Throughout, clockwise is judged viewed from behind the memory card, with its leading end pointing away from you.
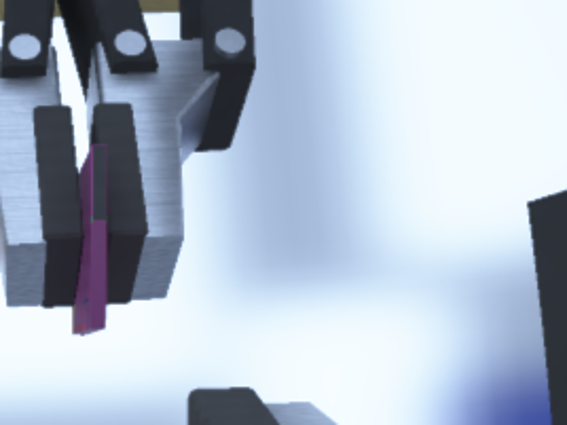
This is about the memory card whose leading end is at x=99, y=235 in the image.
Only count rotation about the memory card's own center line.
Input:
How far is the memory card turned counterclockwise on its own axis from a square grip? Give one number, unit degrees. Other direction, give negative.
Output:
4
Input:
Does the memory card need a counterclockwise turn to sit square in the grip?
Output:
No
